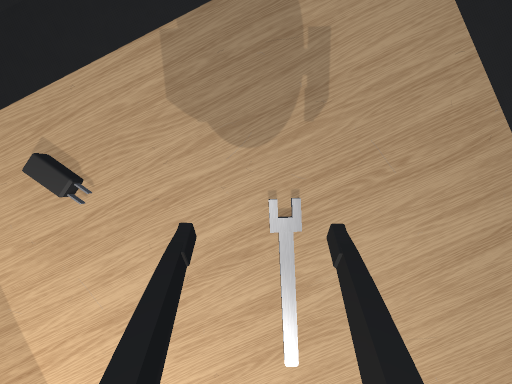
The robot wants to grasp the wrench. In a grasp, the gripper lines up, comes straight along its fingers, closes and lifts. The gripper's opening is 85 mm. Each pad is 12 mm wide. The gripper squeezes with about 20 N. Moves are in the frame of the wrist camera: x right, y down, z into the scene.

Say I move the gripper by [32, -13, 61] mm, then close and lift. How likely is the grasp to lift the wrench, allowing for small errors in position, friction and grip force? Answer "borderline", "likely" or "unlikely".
unlikely

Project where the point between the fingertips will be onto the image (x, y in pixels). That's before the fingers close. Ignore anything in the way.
[295, 205]

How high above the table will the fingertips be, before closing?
26 mm

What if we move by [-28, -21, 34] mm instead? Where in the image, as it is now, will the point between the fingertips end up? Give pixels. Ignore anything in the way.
[224, 196]

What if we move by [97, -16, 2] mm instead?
[410, 205]

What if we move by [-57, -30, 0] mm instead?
[171, 182]

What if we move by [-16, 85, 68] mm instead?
[242, 309]
